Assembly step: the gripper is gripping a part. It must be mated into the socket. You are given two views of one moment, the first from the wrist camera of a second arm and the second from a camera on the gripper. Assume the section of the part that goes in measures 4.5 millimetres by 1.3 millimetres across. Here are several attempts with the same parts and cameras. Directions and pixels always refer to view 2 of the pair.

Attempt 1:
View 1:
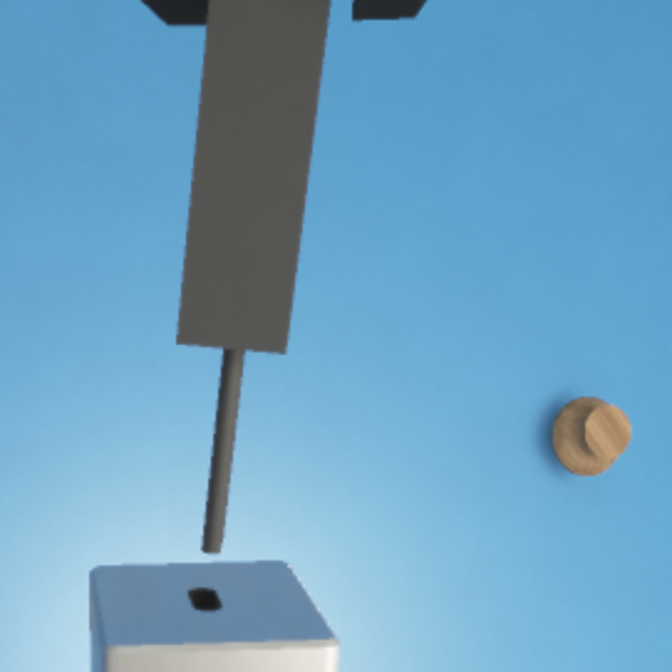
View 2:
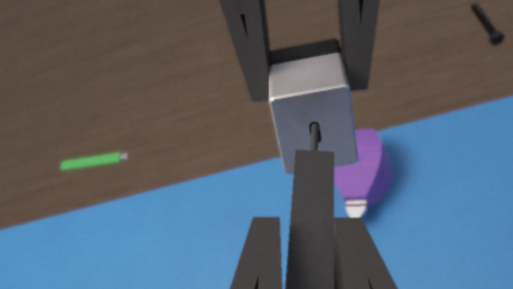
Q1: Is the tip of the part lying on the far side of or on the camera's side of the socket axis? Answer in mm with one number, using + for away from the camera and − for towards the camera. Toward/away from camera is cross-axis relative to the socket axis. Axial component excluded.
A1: -3.0
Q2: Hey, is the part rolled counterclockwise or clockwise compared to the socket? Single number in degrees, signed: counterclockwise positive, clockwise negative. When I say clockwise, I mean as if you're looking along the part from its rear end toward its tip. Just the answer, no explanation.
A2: -12
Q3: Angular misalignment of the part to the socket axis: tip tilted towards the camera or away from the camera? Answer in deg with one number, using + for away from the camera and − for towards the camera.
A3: -3
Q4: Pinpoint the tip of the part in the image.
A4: (314, 132)
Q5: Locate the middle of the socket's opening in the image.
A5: (315, 132)
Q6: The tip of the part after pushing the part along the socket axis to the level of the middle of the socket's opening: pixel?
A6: (313, 120)

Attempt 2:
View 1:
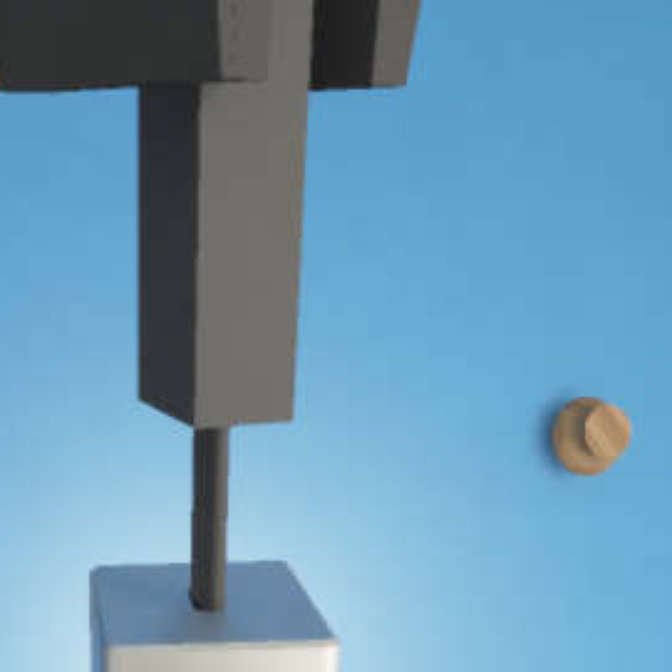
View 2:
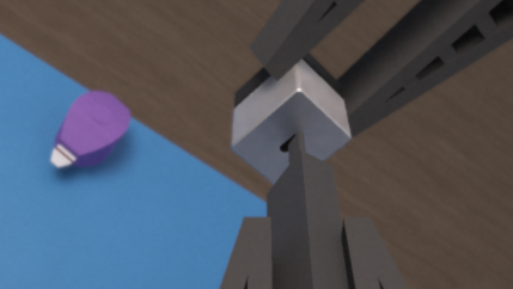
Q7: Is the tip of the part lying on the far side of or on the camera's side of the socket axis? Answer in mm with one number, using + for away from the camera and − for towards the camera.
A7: -0.9
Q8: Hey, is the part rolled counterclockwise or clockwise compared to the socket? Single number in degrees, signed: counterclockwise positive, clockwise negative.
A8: 14
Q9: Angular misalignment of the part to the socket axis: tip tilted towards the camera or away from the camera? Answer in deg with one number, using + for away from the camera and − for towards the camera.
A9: 0
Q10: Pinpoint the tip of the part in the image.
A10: (295, 139)
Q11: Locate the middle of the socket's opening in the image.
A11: (290, 143)
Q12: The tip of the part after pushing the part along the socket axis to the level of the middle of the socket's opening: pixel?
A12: (295, 139)

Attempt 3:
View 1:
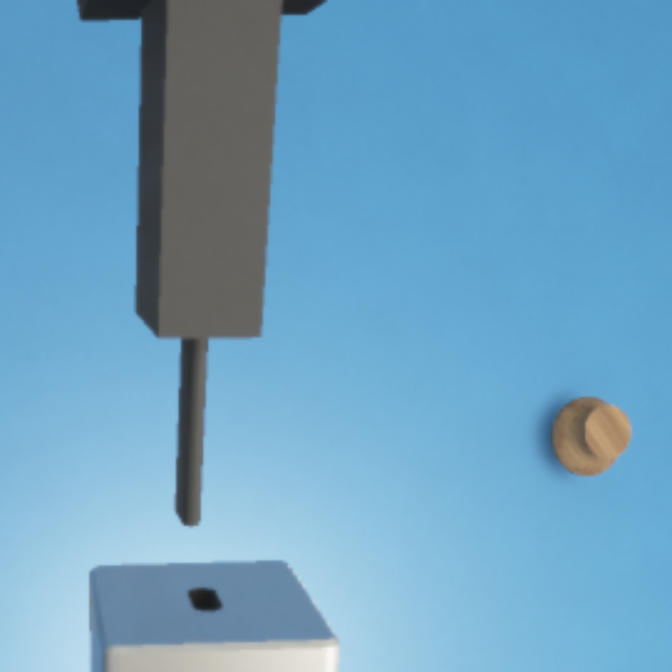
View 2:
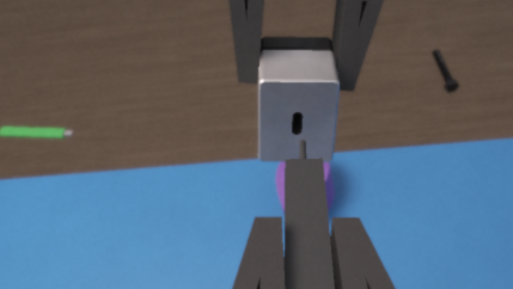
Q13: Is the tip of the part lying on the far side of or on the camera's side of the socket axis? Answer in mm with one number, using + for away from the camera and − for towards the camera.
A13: 2.9
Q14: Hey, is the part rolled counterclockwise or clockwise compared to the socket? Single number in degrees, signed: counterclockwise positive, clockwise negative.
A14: 3
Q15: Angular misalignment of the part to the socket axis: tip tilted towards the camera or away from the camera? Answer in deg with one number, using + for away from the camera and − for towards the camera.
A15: 2
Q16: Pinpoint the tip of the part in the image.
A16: (302, 149)
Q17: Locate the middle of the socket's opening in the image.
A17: (297, 123)
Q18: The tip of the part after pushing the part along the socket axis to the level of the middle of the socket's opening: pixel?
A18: (301, 135)

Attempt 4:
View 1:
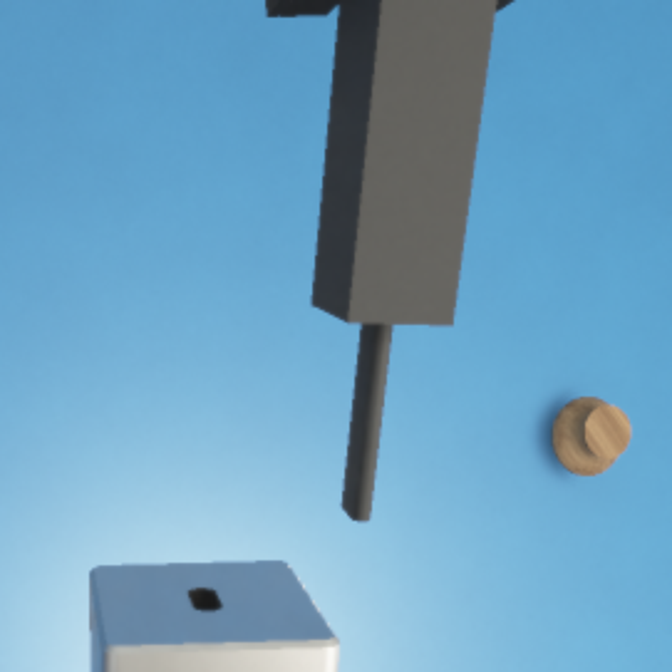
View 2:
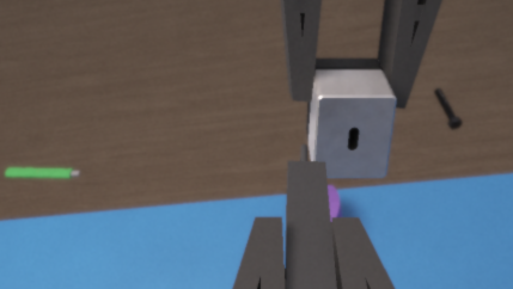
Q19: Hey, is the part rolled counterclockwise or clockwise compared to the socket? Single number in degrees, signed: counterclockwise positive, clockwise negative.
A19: 0
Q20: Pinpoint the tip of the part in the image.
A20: (303, 153)
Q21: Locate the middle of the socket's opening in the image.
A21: (353, 138)
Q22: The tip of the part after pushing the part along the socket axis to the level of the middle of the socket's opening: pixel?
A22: (302, 140)

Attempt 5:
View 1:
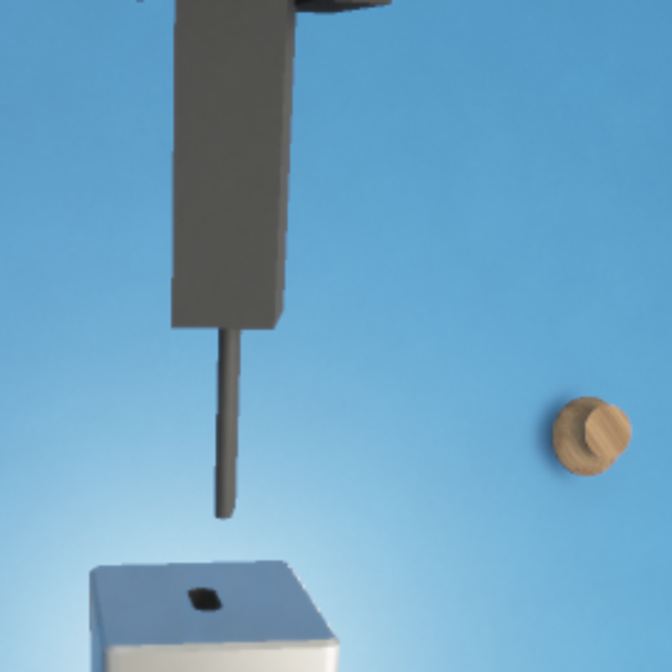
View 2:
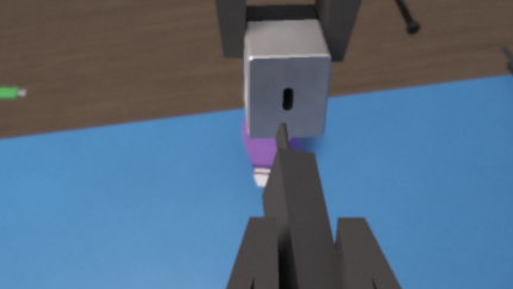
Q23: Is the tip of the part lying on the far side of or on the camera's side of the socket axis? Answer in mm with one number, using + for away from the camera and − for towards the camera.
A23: 3.3
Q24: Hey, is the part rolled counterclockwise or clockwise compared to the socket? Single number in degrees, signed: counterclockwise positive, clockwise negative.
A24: -13
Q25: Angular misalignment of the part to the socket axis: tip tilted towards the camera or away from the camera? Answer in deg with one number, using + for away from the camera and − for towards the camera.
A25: 0
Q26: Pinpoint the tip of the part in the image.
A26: (280, 131)
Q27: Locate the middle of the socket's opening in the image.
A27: (288, 99)
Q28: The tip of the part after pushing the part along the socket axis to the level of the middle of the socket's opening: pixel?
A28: (278, 115)
